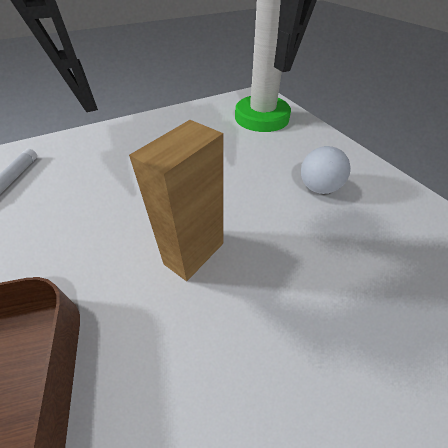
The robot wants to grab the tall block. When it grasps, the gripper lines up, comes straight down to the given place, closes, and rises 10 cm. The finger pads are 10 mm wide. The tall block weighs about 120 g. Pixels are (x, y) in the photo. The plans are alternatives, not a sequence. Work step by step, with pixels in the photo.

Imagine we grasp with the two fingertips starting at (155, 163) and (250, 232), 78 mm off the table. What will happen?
Way in: clear.
The fingers overlap it by 45 mm from their tips.
Width at the pads: 32 mm
Once gripped, the pads press on it head-on.
Weight: about 120 g
Center of mass: (188, 210), 7 mm horizontally from the middle of where it's gripped
The pads can hold that.
Answer: It's held firmly, and lifts cleanly.

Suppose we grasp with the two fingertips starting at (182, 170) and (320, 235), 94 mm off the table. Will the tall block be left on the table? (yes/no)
Way in: a finger hits the tall block at (171, 138).
Answer: yes

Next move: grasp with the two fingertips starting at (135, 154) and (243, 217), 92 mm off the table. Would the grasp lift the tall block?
Way in: clear.
The fingers overlap it by 31 mm from their tips.
Width at the pads: 29 mm
Once gripped, the pads press on it head-on.
Weight: about 120 g
Center of mass: (188, 210), 1 mm horizontally from the middle of where it's gripped
The pads can hold that.
Answer: Yes

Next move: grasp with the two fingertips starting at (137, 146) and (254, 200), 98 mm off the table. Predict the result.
Way in: clear.
The fingers overlap it by 26 mm from their tips.
Width at the pads: 30 mm
Once gripped, the pads press on it head-on.
Weight: about 120 g
Center of mass: (188, 210), 7 mm horizontally from the middle of where it's gripped
The pads can hold that.
Answer: It's held firmly, and lifts cleanly.

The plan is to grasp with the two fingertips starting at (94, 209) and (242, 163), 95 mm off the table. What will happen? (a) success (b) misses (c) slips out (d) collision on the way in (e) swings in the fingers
Way in: clear.
The fingers overlap it by 28 mm from their tips.
Width at the pads: 62 mm
Once gripped, the pads press on it head-on.
Weight: about 120 g
Center of mass: (188, 210), 5 mm horizontally from the middle of where it's gripped
The pads can hold that.
Answer: a

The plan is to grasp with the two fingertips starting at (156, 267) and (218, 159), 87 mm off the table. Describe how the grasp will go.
Way in: clear.
The fingers overlap it by 37 mm from their tips.
They meet a corner or a slope.
That's too steep for friction to hold.
Answer: It slips out as the fingers close.

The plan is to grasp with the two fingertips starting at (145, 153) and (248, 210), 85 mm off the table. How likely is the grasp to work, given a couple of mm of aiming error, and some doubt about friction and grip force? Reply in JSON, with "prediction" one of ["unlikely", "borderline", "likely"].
Way in: clear.
The fingers overlap it by 38 mm from their tips.
Width at the pads: 30 mm
Once gripped, the pads press on it head-on.
Weight: about 120 g
Center of mass: (188, 210), 11 mm horizontally from the middle of where it's gripped
The pads can hold that.
Answer: {"prediction": "likely"}

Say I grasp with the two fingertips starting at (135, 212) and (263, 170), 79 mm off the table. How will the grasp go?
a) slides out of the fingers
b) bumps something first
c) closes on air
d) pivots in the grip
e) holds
Way in: clear.
The fingers overlap it by 44 mm from their tips.
Width at the pads: 61 mm
Once gripped, the pads press on it head-on.
Weight: about 120 g
Center of mass: (188, 210), 2 mm horizontally from the middle of where it's gripped
The pads can hold that.
Answer: e
